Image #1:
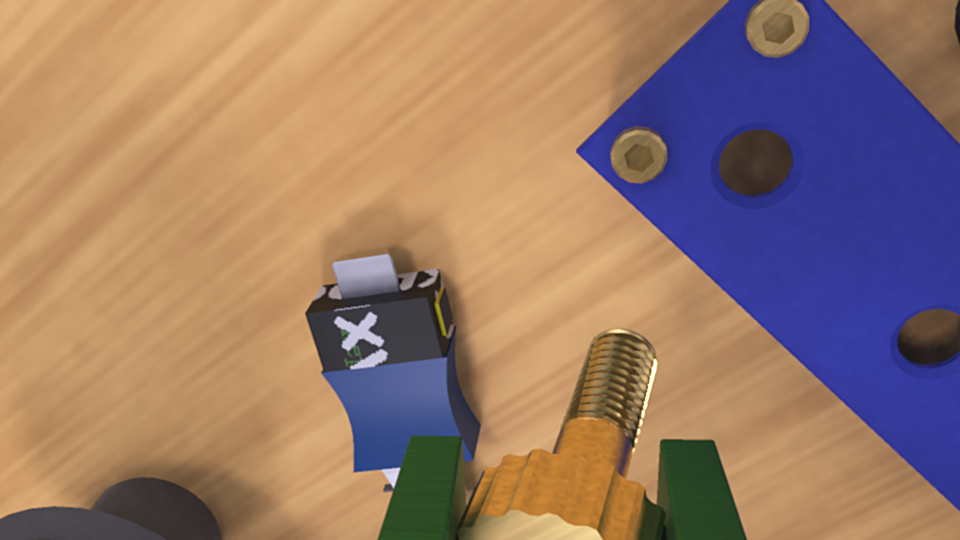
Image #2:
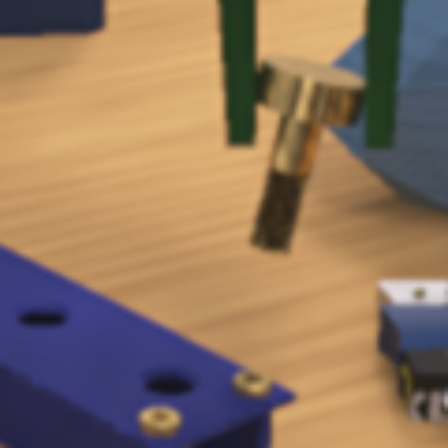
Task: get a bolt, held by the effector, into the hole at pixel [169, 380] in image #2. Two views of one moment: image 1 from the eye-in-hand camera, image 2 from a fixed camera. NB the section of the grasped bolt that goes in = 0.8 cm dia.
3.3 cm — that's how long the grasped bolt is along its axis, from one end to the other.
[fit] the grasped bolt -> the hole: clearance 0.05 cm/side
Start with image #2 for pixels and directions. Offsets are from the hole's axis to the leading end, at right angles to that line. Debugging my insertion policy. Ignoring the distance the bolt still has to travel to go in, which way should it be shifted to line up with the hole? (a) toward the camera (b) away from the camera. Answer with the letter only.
a

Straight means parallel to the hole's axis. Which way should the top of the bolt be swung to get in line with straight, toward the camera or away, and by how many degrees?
Toward the camera, 9°

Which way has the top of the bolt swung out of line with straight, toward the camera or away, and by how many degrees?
Away from the camera, 9°

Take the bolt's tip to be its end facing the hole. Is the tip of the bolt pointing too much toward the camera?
Yes

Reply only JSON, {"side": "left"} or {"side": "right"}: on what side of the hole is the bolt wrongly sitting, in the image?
{"side": "right"}

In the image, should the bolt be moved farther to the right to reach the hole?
No

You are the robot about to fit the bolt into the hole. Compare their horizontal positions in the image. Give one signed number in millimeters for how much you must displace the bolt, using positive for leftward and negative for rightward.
+16 mm

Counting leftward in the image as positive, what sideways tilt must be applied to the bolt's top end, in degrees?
12°

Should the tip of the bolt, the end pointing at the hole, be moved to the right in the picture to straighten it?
Yes
